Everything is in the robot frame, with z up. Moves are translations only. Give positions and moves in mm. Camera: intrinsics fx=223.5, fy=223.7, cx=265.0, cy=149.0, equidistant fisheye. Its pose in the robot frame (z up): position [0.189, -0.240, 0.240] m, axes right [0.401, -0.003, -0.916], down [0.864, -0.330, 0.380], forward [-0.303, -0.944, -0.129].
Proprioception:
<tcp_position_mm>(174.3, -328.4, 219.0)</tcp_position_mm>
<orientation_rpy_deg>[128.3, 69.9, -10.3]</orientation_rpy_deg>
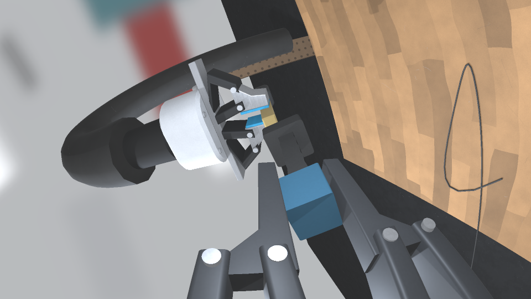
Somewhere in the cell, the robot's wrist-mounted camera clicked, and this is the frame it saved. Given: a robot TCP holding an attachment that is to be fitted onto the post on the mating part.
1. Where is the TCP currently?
(174.3, -328.4, 219.0)
